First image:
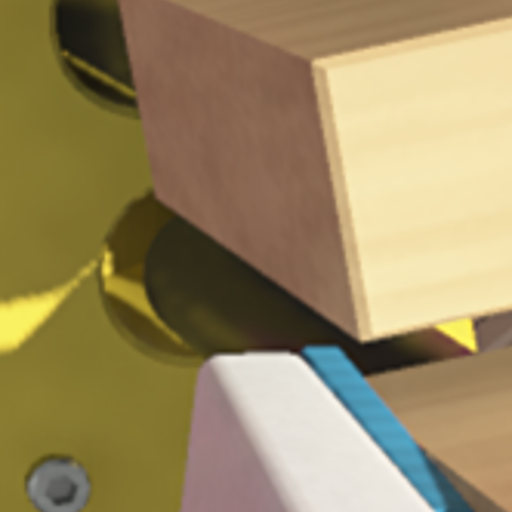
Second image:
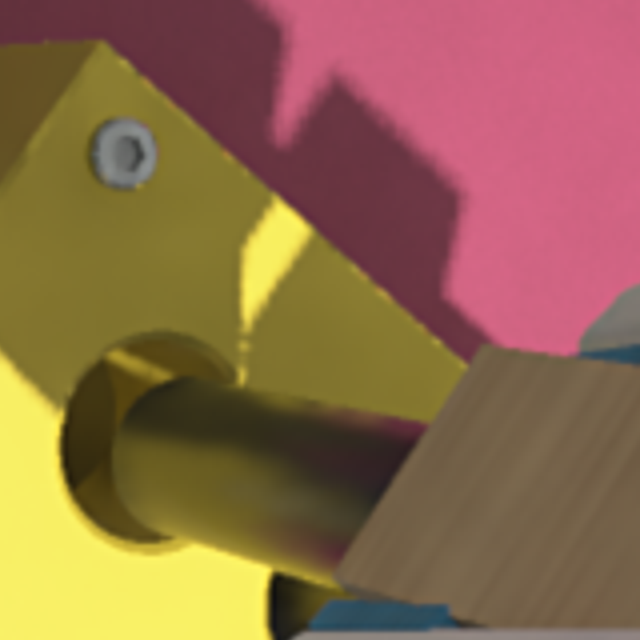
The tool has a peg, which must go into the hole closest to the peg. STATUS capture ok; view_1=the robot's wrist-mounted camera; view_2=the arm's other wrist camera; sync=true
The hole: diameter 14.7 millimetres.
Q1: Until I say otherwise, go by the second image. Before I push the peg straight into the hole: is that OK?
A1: Yes. It's lined up and straight, so guide it straight in.
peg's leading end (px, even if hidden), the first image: (213, 271)
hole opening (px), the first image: (199, 270)
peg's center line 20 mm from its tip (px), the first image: (332, 359)
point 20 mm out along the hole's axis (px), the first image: (313, 357)
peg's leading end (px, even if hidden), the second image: (182, 456)
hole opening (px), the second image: (157, 443)
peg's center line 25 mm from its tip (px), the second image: (361, 502)
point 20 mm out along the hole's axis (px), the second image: (294, 477)
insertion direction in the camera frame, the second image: [-0.54, -0.15, 0.83]
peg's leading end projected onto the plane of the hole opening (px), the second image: (164, 451)
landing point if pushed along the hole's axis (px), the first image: (199, 260)

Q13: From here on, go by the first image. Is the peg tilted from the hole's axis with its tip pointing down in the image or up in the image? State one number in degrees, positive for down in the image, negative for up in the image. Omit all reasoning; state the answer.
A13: 0
